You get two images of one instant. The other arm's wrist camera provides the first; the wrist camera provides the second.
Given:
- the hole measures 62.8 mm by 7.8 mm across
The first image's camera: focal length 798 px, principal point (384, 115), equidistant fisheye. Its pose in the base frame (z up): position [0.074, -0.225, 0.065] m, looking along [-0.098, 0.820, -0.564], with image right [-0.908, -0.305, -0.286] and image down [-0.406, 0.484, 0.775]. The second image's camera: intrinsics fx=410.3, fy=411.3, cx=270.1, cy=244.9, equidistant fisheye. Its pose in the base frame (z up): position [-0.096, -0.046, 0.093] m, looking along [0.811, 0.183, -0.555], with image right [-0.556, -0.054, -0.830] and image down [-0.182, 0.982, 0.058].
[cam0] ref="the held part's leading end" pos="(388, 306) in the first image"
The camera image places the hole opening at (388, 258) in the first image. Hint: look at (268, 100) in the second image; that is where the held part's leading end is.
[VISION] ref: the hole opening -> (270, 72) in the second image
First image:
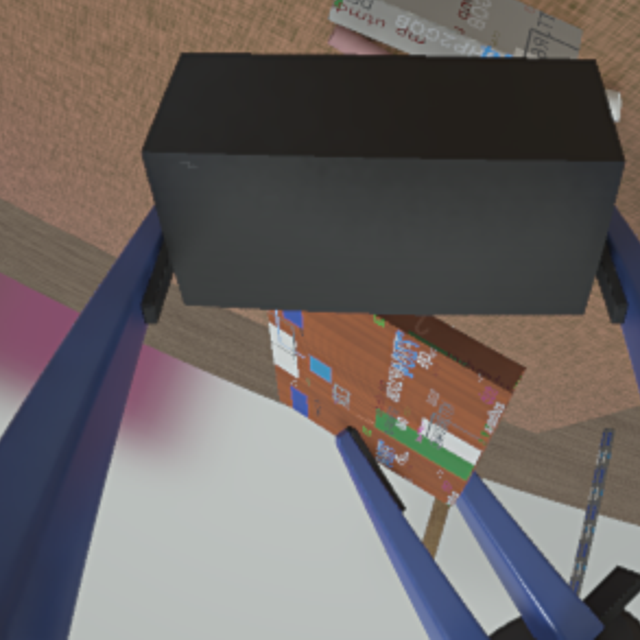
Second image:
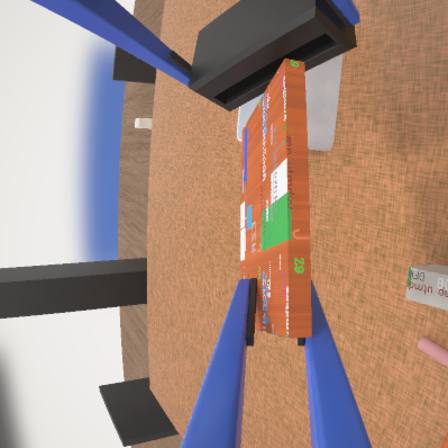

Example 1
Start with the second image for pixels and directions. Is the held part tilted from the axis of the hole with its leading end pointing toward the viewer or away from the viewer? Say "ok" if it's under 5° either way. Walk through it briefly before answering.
If it were straight, the held part would be seen about 53° from end-on
It's seen about 62° from end-on
Its tail end leans 62 - 53 = 9° away from the viewer, so its leading end points toward the viewer
Answer: Toward
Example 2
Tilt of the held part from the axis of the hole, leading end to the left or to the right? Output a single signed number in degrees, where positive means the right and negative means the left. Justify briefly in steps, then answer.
Leading end at (268, 100)
50 mm back along its center line: (268, 224)
If it were straight, that would be at (261, 219)
The difference has a component of 7.2 px to the right
At about 2.83 px/mm, that's 7.2 / 2.83 = 2.5 mm
Its tail end leans asin(2.5 / 50) = 3° that way, so its leading end points to the left
Answer: -3
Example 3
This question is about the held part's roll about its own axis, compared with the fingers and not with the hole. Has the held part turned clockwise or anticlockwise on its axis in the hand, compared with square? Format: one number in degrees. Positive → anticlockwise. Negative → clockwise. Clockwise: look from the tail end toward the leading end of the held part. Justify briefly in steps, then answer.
Across its leading end, its midline runs from (259, 99) to (276, 102)
Square in the fingers, that would run from (259, 101) to (276, 100)
So it's rolled about 17° clockwise
Answer: -17
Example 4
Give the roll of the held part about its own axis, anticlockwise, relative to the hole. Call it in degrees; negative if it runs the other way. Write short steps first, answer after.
Across its leading end, its midline runs from (259, 99) to (276, 102)
Matched to the hole, that would run from (262, 97) to (274, 103)
So it's rolled about 30° anticlockwise
Answer: 30
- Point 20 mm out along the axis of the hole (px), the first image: (388, 320)
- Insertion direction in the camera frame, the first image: [-0.01, -0.78, -0.63]
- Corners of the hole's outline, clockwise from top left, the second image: (213, 97), (325, 33), (337, 45), (226, 104)
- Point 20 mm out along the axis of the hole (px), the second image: (267, 110)
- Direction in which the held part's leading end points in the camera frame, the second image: [0.00, -0.99, 0.14]
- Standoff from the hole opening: 15.1 mm
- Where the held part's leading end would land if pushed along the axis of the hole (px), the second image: (269, 72)
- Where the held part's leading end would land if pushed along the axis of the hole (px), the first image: (387, 258)
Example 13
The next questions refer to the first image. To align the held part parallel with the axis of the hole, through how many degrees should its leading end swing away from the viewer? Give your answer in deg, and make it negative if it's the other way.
8
